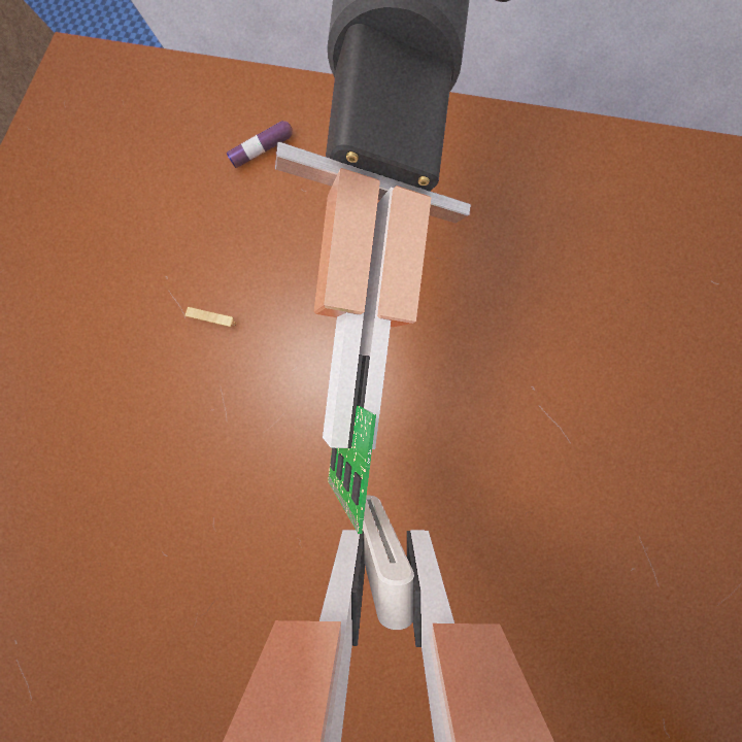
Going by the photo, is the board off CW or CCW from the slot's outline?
It's off 10° CCW.

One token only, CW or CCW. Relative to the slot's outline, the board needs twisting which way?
CW

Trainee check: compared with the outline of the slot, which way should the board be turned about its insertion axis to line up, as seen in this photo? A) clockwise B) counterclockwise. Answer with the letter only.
A

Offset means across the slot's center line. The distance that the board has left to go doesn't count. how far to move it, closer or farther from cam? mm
closer, 9 mm

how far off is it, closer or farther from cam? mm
farther, 9 mm

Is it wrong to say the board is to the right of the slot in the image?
Yes

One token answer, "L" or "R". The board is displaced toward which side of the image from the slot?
L

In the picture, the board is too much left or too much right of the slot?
Too much left

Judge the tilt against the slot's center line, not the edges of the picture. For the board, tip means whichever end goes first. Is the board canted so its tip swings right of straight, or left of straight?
Left
